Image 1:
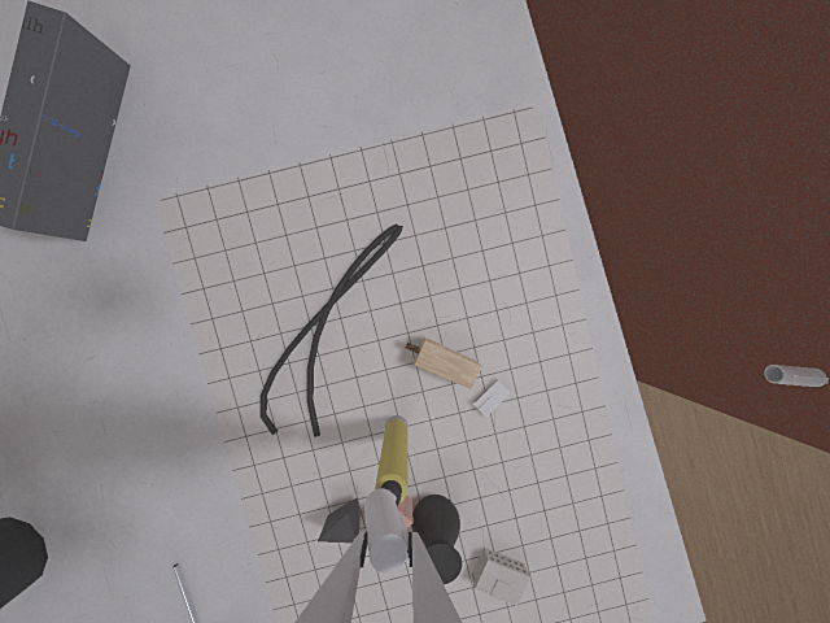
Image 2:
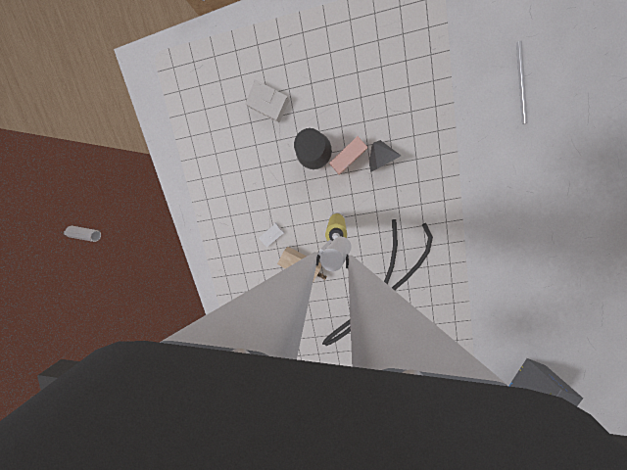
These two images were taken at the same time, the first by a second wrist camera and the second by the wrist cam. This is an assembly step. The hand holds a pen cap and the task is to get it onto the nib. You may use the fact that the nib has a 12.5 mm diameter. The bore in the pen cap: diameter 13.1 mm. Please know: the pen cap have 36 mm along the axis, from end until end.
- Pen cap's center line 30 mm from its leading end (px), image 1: [386, 544]
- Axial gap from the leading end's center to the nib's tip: 6.8 mm
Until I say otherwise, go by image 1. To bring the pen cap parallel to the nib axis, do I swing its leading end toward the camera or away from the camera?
Toward
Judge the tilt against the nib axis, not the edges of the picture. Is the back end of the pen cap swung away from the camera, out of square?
No
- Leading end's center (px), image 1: [379, 503]
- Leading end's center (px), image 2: [341, 246]
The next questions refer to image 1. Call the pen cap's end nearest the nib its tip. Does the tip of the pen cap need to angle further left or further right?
Further right
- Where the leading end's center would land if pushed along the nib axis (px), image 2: [341, 244]
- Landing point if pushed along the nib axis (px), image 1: [380, 495]
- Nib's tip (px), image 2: [336, 237]
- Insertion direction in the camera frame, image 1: [-0.02, -0.05, 1.00]
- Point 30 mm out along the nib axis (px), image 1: [386, 547]
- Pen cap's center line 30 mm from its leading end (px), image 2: [333, 257]
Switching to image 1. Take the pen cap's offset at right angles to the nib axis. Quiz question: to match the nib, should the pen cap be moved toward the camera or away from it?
Away from it
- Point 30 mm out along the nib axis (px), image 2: [335, 246]
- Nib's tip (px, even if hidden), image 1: [389, 504]
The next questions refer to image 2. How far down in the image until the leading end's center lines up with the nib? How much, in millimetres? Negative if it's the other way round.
-5.3
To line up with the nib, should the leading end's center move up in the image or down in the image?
Up
